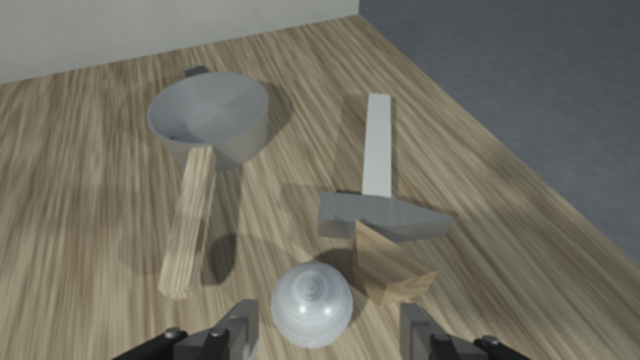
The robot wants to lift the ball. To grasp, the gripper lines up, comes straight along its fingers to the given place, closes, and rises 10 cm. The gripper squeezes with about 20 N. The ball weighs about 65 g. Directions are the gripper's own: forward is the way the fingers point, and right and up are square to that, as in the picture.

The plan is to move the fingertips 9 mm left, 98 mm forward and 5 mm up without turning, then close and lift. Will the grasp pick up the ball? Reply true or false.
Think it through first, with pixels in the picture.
Open fingertips: (276, 259) and (358, 260)
Their height above the table: 51 mm
Way in: clear.
The fingers overlap it by 18 mm from their tips.
They meet a corner or a slope.
That's too steep for friction to hold.
Answer: false

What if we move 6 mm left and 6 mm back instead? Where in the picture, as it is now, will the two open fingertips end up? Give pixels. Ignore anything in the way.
(241, 329) and (387, 333)

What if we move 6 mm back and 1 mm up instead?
(256, 327) and (402, 330)

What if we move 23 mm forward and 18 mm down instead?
(268, 339) and (389, 343)

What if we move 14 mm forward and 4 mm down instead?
(265, 320) and (393, 324)

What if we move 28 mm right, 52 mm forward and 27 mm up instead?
(325, 241) and (428, 243)

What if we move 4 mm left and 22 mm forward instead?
(261, 304) and (382, 307)

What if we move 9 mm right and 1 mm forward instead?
(279, 323) and (418, 326)
